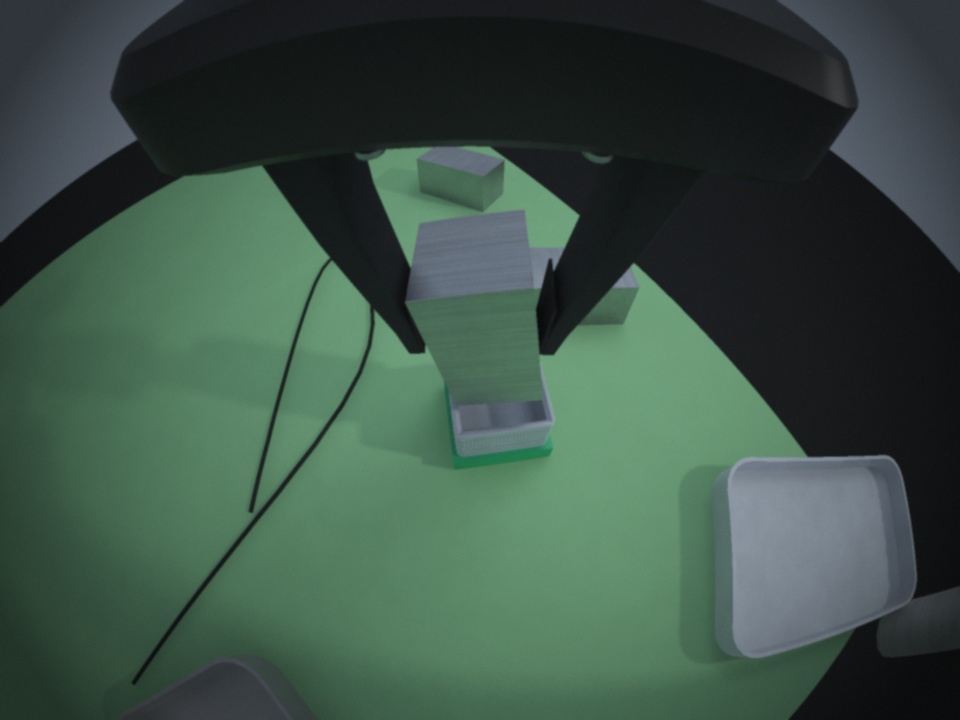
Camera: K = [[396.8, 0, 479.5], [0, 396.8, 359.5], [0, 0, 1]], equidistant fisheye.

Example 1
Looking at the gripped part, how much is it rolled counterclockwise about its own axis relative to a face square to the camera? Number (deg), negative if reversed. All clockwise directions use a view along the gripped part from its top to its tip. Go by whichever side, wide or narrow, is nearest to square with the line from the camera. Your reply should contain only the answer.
-11
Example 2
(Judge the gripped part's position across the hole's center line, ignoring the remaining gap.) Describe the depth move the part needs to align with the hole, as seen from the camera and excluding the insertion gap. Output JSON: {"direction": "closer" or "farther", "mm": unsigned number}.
{"direction": "closer", "mm": 1}
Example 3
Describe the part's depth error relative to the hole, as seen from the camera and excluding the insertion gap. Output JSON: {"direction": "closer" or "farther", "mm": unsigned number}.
{"direction": "farther", "mm": 1}
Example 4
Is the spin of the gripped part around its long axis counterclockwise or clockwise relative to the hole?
clockwise
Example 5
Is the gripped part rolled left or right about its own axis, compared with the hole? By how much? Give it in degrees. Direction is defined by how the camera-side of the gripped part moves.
9° left
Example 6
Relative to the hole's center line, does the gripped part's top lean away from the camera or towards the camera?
towards
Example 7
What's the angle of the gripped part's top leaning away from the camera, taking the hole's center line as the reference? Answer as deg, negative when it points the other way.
-2
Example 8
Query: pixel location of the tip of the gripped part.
(498, 366)
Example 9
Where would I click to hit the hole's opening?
(497, 386)
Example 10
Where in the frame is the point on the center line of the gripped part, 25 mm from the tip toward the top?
(490, 334)
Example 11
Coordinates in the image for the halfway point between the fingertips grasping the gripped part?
(481, 331)
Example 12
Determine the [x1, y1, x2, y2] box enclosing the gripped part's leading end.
[456, 329, 542, 406]
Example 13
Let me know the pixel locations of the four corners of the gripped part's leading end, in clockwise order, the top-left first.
(459, 336), (536, 329), (542, 400), (456, 406)
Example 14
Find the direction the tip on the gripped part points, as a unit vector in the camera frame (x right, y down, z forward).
[0.17, 0.53, 0.83]
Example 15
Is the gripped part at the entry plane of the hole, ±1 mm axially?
no
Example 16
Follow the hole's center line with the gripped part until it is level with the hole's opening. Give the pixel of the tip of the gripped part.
(497, 384)
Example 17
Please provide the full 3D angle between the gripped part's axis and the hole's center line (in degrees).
10
